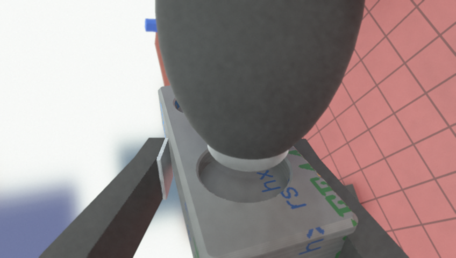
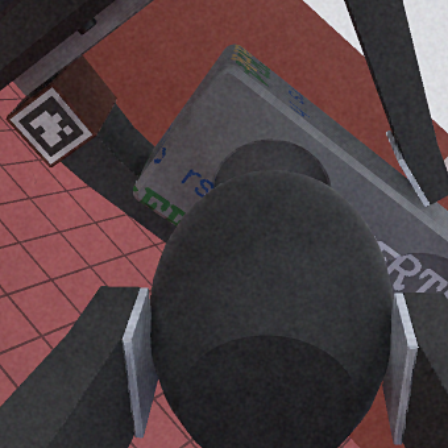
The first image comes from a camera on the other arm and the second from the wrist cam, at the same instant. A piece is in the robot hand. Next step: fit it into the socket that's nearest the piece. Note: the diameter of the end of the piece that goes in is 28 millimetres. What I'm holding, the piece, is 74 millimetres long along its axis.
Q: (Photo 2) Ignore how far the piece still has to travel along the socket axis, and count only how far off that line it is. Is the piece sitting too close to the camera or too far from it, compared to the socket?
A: Too far
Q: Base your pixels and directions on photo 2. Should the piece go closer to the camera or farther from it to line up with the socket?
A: Closer
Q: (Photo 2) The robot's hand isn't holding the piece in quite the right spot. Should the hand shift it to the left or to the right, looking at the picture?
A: It should shift it to the left.
